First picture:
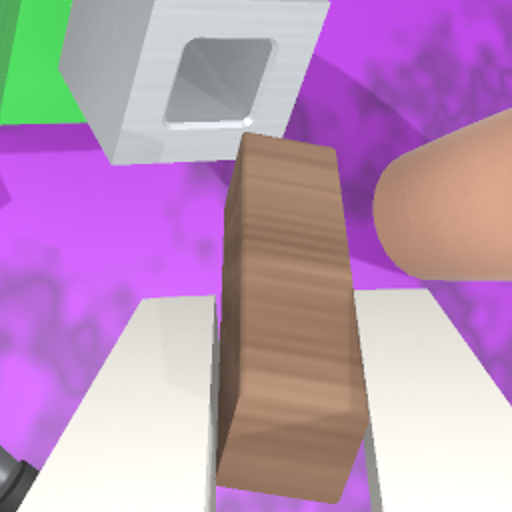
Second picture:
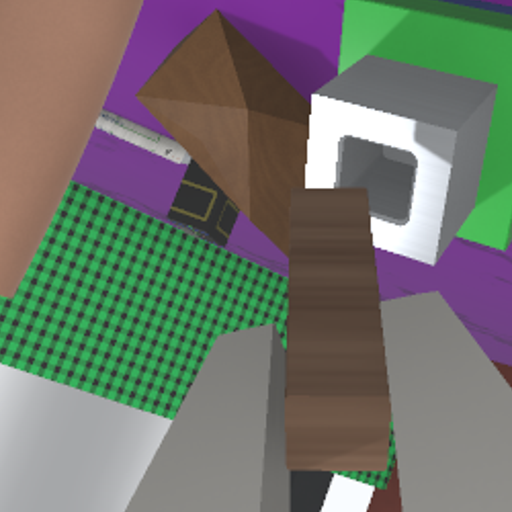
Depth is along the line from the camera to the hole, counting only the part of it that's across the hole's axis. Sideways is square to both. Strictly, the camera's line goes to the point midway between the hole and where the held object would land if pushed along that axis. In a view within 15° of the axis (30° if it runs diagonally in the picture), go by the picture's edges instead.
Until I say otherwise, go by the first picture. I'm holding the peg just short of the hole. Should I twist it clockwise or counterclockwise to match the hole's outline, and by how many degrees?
Clockwise, 3.4 degrees.
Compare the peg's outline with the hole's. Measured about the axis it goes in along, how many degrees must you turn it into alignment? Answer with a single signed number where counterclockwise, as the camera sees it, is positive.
-3.4 degrees
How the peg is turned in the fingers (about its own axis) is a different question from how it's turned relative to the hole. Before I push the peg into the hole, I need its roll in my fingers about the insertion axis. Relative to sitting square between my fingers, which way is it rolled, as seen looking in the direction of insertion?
Clockwise
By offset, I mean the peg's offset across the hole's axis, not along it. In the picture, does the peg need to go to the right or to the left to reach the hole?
It needs to go to the right.
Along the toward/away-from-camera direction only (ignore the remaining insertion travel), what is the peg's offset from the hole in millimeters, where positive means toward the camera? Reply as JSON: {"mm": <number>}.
{"mm": -1.4}
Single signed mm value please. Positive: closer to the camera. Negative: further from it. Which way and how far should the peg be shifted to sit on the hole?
1.4
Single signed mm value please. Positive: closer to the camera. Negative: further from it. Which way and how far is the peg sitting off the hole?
-1.4
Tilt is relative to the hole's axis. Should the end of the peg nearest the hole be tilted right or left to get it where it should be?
left
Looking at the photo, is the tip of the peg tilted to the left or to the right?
To the right.
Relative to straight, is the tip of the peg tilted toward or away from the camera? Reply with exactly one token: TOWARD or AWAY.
AWAY
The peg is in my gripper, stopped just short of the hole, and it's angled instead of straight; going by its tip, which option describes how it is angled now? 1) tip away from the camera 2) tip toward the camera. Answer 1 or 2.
1
